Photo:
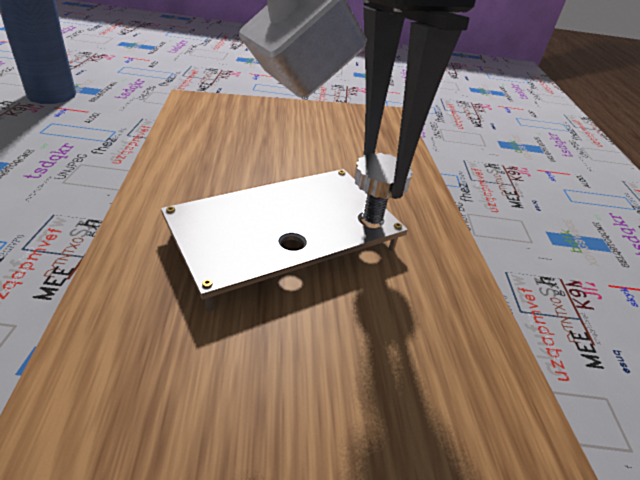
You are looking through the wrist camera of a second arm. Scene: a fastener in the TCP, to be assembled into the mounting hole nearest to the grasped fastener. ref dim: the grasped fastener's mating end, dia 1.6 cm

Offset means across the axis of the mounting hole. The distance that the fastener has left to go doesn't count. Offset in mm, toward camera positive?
5 mm

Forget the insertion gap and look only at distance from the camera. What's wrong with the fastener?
Too close to the camera.
